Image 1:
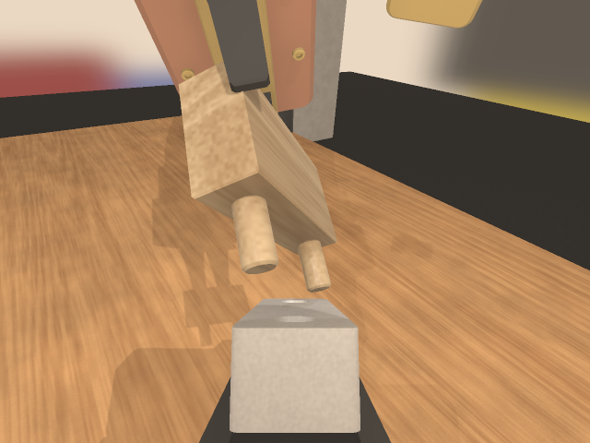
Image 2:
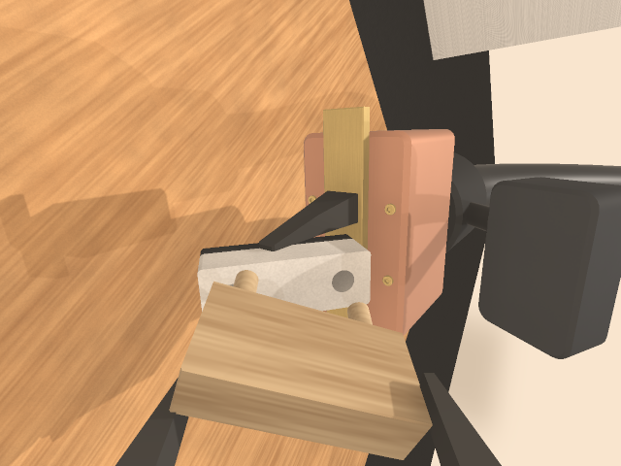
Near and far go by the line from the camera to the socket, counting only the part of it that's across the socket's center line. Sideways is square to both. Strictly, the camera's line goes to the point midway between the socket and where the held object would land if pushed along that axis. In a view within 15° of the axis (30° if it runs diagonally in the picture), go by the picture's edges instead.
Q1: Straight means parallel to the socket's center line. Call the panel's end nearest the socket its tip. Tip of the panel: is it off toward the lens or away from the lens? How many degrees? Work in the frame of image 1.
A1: Toward the lens, 14°
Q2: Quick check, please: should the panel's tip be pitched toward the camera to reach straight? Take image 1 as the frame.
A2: No
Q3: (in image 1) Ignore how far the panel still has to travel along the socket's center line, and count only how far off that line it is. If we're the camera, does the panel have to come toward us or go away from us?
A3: away from us
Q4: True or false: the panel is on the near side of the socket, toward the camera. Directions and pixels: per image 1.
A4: True
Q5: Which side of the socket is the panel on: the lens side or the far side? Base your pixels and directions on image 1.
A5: the lens side
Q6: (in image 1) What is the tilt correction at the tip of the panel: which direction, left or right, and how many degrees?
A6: Left, 12°
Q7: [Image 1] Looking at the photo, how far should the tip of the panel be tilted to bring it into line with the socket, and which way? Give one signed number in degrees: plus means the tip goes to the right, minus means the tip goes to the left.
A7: -12°
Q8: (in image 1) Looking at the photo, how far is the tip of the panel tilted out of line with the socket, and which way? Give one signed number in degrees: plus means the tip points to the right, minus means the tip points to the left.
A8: 12°
